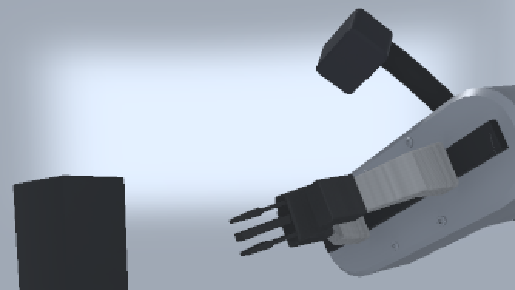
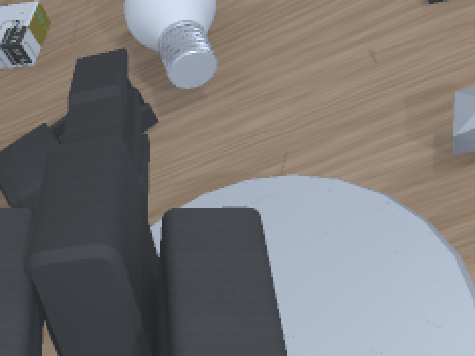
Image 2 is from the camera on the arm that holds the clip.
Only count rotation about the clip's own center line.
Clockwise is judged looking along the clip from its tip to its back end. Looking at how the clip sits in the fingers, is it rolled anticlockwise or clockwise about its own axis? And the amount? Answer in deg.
14° clockwise
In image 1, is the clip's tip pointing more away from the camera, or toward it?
Toward
